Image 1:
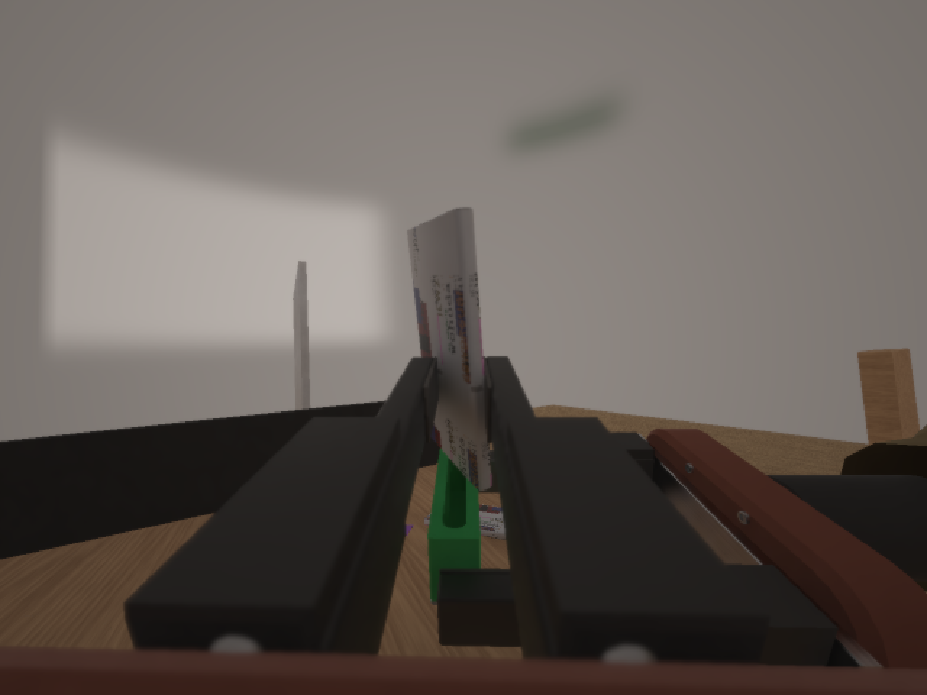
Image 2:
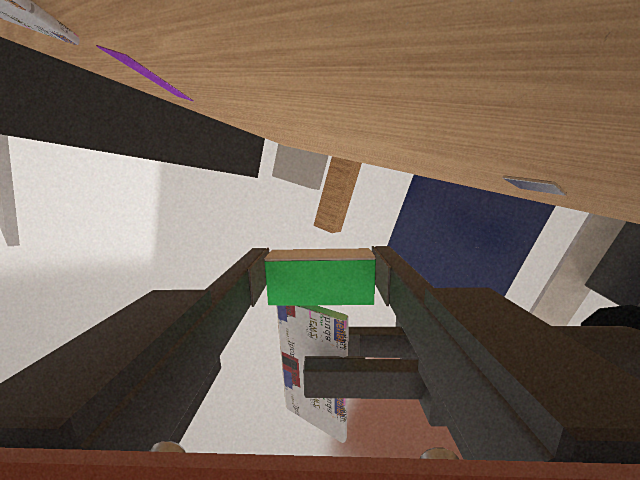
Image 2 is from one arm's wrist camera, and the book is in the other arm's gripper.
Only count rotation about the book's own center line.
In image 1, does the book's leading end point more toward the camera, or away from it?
Away
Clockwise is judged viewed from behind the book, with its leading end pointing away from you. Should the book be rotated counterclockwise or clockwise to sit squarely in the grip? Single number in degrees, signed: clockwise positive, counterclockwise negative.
28
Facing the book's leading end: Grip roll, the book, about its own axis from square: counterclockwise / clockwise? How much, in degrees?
28 deg clockwise
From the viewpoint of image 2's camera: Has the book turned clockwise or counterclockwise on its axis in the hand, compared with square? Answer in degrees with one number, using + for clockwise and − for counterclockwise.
28
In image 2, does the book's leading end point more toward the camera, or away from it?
Toward
